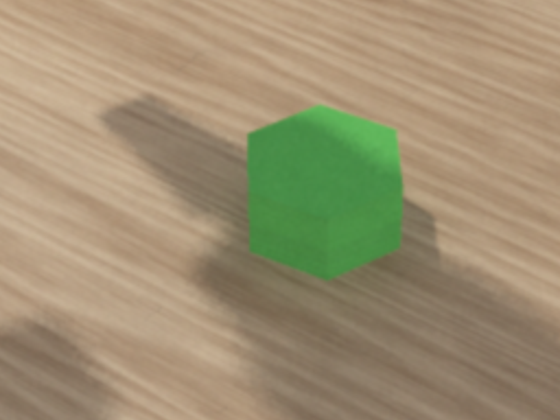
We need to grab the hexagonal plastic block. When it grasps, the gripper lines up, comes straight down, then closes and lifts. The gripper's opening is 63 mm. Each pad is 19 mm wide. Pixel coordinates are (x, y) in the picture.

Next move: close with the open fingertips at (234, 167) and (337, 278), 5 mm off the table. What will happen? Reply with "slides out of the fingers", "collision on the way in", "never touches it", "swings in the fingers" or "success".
success
